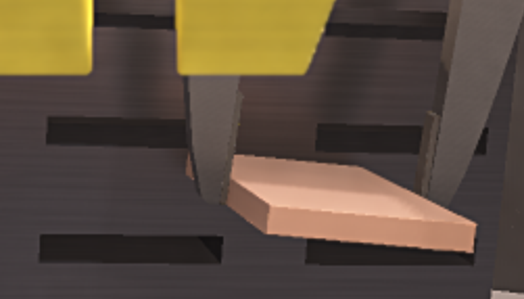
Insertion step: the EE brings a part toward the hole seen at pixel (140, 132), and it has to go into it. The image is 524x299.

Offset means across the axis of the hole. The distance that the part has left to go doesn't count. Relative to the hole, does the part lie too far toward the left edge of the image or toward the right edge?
It lies too far toward the right edge.

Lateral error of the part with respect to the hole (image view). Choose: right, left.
Right

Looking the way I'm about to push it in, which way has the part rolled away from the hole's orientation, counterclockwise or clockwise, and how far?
Clockwise, 4°.

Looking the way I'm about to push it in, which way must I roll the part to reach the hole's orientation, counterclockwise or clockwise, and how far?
Counterclockwise, 4°.

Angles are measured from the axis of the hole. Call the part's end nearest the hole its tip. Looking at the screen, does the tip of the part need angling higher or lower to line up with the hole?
Higher

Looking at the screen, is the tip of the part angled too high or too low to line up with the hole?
Too low

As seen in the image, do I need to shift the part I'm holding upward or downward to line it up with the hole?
upward
